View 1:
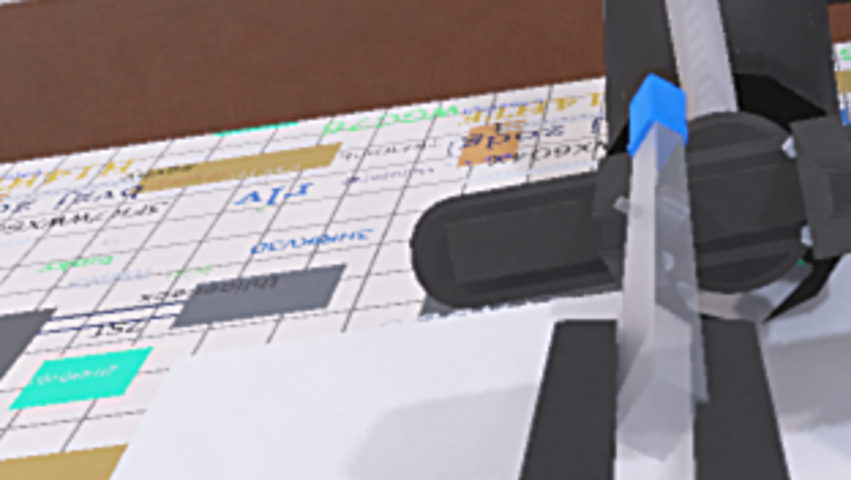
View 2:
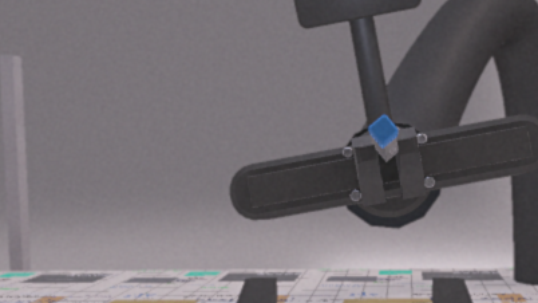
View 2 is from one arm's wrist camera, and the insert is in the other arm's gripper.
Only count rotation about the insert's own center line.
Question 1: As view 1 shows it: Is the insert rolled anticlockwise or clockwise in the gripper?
Clockwise
